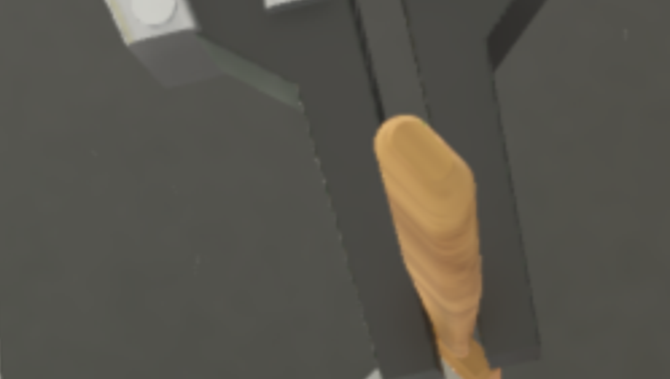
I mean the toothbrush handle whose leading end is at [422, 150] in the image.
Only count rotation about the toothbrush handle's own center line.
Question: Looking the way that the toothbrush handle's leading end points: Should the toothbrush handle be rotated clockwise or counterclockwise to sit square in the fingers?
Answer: Counterclockwise
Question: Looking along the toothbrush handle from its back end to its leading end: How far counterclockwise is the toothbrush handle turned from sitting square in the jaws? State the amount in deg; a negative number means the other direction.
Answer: -30
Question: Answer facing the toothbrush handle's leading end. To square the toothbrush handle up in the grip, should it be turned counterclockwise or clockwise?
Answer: Clockwise
